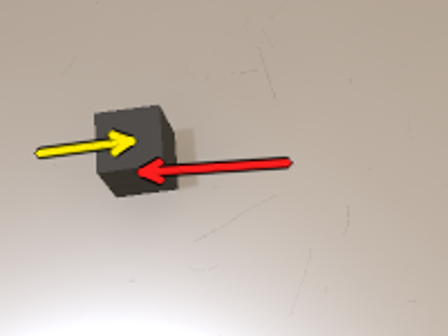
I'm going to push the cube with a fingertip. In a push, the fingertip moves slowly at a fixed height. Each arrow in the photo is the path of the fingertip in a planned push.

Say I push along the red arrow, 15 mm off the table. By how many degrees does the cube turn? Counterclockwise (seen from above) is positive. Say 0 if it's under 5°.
-43
